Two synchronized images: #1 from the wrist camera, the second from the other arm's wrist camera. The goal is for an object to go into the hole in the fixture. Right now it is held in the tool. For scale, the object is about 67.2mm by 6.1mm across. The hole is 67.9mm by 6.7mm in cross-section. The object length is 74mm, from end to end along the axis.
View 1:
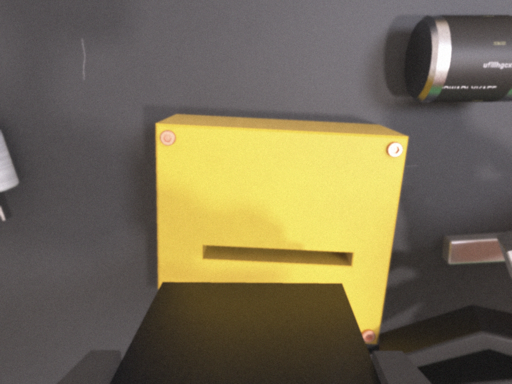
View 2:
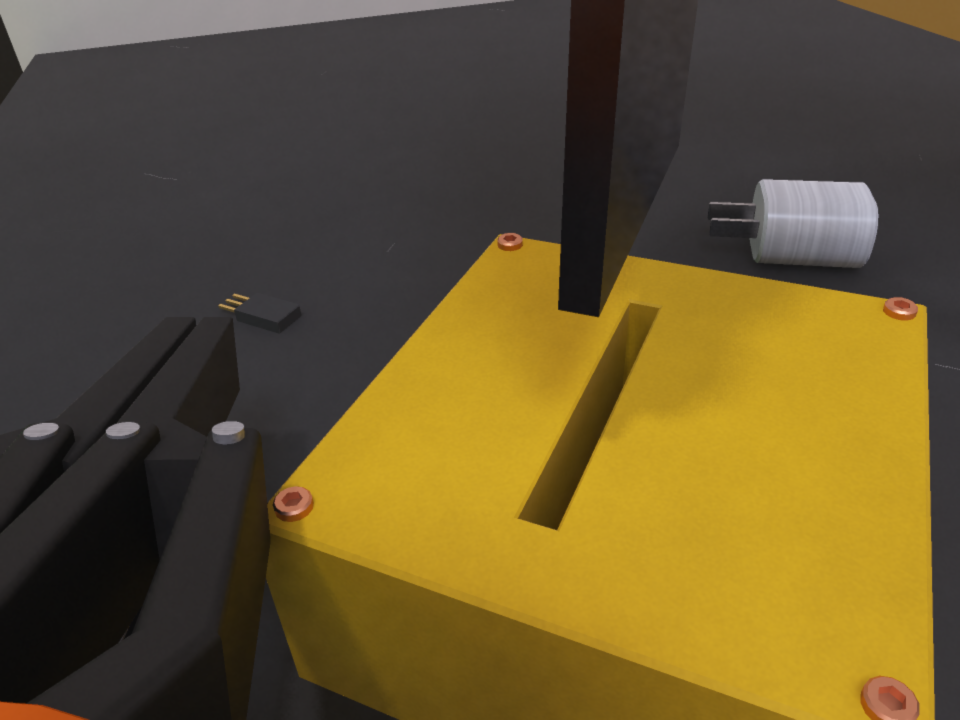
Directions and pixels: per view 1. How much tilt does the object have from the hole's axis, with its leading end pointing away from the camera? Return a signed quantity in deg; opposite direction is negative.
1
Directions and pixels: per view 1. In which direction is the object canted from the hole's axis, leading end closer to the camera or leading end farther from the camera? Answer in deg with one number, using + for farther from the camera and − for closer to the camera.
1
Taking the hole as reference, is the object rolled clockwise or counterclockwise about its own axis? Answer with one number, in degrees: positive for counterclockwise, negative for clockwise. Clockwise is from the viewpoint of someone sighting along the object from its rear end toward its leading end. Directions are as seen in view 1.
3
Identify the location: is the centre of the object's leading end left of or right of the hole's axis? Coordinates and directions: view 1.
Left
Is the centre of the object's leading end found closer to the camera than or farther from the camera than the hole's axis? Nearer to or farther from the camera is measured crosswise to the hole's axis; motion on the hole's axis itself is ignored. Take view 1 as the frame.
Closer
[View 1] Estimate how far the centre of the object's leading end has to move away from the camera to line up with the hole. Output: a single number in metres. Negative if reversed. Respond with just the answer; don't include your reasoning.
0.0012
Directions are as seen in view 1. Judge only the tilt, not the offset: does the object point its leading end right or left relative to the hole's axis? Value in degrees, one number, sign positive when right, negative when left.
1
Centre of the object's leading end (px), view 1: [252, 289]
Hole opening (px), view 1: [277, 256]
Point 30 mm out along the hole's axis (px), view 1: [280, 288]
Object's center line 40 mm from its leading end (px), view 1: [247, 356]
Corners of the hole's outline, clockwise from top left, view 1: [202, 245], [353, 252], [351, 266], [202, 259]
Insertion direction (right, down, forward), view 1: [0.00, -0.27, 0.96]
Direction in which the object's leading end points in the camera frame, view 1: [0.02, -0.26, 0.97]
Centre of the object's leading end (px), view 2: [628, 214]
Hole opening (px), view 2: [599, 394]
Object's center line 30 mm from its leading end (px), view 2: [646, 33]
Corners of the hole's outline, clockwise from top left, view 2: [630, 300], [659, 306], [557, 528], [517, 516]
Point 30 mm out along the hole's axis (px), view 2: [608, 256]
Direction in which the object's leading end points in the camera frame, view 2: [0.02, 0.80, 0.60]
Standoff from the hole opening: 0.0326 m
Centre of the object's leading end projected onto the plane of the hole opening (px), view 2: [617, 362]
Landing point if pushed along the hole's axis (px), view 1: [253, 254]
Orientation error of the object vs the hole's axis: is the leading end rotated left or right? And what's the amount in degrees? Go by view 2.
Left, 1 degree
